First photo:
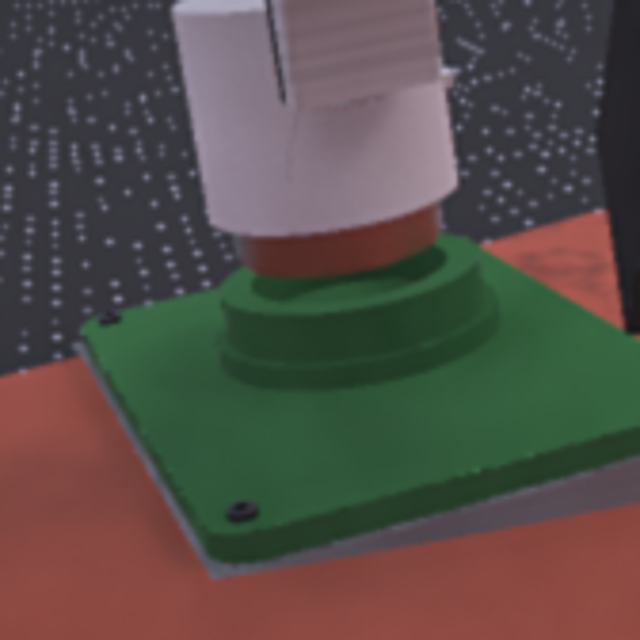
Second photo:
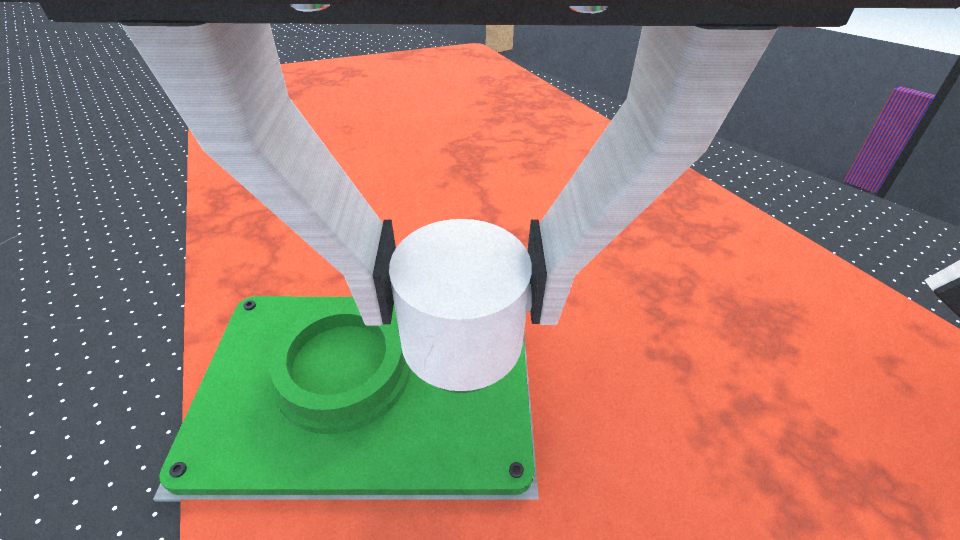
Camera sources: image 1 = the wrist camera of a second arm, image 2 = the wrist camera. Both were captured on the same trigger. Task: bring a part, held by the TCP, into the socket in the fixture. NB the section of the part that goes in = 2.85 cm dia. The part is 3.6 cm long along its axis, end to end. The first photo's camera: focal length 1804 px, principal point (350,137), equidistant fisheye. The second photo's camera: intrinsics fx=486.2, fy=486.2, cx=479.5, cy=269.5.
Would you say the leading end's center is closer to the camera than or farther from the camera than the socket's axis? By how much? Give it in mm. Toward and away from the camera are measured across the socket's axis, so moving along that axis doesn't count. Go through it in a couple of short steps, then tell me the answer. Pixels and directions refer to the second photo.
The second photo: leading end at (462,352), socket at (336,351)
The first photo: leading end at (341,246), socket at (348,270)
Let g be the gap along the axis, d the offset away from the second photo's camera, and s the offset to the right in the second photo
s ≈ 37.6 mm
In the second photo it looks -12.5 mm out along the axis: 0.62 g + 0.77 d - 0.14 s = -12.5
In the first photo it looks 3.4 mm out along the axis: 0.96 g + 0.14 d - 0.24 s = 3.4
Solving: g = 16.2 mm, d = -22.5 mm
So: 22.5 mm closer

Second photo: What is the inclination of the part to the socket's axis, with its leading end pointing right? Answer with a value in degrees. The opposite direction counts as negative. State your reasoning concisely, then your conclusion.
Leading end at (462,352)
30 mm back along its center line: (461,281)
If it were straight, that would be at (460,281)
The difference has a component of 0.3 px right
At about 3.96 px/mm, that's 0.3 / 3.96 = 0.1 mm
Its rear end leans asin(0.1 / 30) = 0° that way
So: 0

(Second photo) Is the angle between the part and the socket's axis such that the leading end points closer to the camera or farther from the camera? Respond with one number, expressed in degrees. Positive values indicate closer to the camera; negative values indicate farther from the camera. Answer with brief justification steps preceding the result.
Leading end at (462,352)
30 mm back along its center line: (461,281)
If it were straight, that would be at (460,281)
The difference has a component of 0.1 px closer to the camera
At about 2.97 px/mm, that's 0.1 / 2.97 = 0.0 mm
Its rear end leans asin(0.0 / 30) = 0° that way
So: 0

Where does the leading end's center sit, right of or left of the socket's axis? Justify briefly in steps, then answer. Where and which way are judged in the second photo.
Leading end at (462,352), socket at (336,351)
Gap along the axis ≈ 16.2 mm
Pushed straight in, it lands at (463,382)
Its miss has a component of 118.3 px right
Scale that way ≈ 3.14 px/mm
Offset = 118.3 / 3.14 = 37.7 mm
So: Right
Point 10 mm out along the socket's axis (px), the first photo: (339,211)
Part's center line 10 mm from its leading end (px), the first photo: (329,176)
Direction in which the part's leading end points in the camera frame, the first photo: [0.15, 0.97, 0.21]
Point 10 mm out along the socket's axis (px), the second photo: (330,332)
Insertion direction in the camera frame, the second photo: [-0.01, 0.71, 0.71]
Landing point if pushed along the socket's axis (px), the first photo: (359,357)

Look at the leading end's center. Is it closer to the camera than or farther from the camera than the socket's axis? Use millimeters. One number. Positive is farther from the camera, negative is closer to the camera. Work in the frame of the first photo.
-43.8

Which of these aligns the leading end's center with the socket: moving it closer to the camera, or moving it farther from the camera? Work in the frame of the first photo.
Farther
